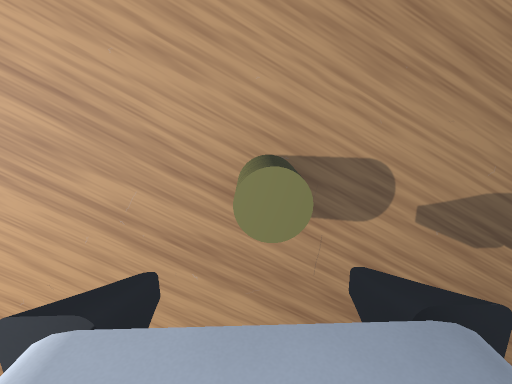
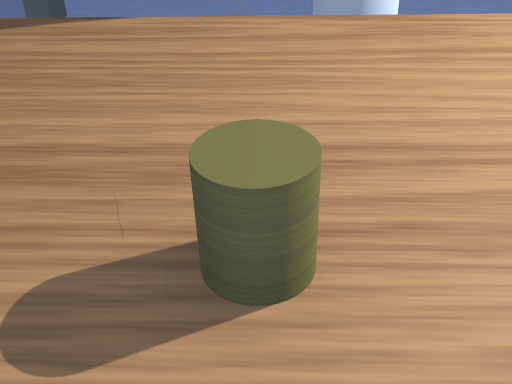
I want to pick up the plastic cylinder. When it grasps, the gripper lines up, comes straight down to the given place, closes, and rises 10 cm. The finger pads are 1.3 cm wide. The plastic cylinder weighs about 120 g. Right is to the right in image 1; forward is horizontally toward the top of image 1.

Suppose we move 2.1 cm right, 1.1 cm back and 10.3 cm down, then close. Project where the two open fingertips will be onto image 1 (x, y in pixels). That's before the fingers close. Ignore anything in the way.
(229, 221) and (330, 219)

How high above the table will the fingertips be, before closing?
3.1 cm

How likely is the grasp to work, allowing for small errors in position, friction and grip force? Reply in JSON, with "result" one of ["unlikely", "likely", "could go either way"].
{"result": "could go either way"}
